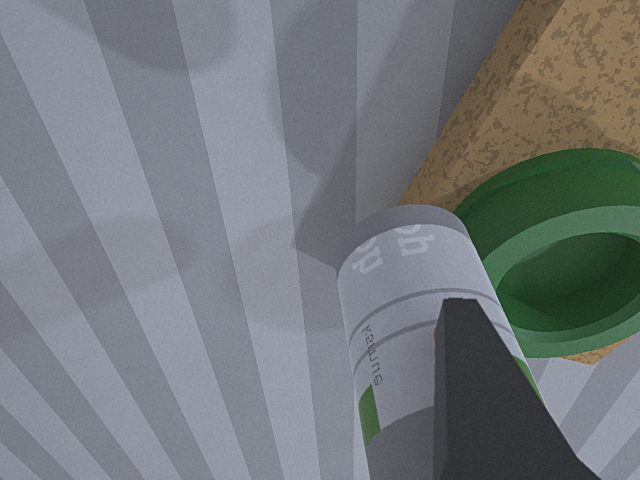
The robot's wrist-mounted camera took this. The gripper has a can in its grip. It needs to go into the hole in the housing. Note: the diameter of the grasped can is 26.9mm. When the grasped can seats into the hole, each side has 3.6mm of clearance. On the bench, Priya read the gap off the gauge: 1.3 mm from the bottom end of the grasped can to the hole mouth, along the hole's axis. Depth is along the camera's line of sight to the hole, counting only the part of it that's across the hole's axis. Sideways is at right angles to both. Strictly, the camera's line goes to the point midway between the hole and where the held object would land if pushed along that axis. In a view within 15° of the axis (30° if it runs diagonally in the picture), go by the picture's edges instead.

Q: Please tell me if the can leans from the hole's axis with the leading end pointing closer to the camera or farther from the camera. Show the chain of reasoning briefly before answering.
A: Leading end at (399, 247)
20 mm back along its center line: (423, 330)
If it were straight, that would be at (413, 328)
The difference has a component of 5.6 px farther from the camera
At about 3.63 px/mm, that's 5.6 / 3.63 = 1.5 mm
Its tail end leans asin(1.5 / 20) = 4° that way, so its leading end points closer to the camera
=> Closer
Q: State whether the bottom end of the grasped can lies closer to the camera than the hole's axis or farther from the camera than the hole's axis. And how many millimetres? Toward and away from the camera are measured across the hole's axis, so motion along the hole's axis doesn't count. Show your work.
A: Leading end at (399, 247), hole at (573, 293)
Gap along the axis ≈ 1.3 mm
Pushed straight in, it lands at (398, 243)
Its miss has a component of 99.8 px closer to the camera
Scale that way ≈ 3.04 px/mm
Offset = 99.8 / 3.04 = 32.8 mm
=> Closer, 32.8 mm
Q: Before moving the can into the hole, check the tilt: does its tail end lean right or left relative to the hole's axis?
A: Right
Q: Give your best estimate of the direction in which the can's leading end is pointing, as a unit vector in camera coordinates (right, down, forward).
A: [-0.10, -0.71, 0.70]
